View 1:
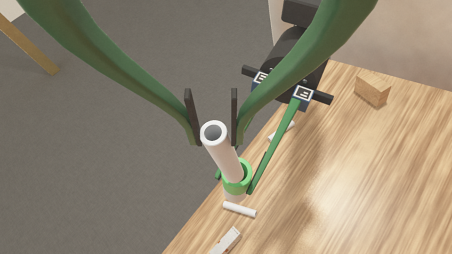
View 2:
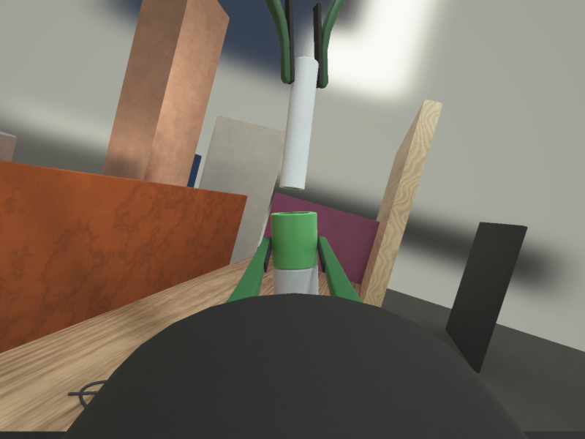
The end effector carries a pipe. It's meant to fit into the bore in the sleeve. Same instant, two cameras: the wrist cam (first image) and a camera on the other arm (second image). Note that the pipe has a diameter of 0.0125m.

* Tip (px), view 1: (234, 173)
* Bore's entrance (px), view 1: (236, 171)
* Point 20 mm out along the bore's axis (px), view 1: (237, 162)
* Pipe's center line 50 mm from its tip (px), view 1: (219, 144)
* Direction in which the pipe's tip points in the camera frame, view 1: [0.18, 0.45, 0.88]
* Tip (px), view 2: (291, 188)
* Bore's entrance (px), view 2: (293, 213)
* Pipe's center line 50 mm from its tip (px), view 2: (303, 88)
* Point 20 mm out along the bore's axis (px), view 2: (292, 171)
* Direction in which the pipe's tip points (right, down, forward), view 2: [-0.11, 0.99, -0.02]
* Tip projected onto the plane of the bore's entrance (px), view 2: (292, 212)
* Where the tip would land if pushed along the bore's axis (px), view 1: (234, 179)
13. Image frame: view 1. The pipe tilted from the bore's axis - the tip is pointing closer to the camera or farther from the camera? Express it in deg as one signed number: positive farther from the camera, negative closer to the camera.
+1
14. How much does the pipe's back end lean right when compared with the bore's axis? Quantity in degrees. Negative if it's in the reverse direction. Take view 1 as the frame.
-9
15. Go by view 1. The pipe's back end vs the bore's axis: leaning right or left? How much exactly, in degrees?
Left, 9°
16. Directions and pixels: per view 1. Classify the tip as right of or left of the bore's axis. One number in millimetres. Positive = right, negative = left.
-1.6
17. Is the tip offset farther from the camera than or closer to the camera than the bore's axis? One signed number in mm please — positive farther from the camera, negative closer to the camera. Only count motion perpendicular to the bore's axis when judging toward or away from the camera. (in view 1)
-5.4
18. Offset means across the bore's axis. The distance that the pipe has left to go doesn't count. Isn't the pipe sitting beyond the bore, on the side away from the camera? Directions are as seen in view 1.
No
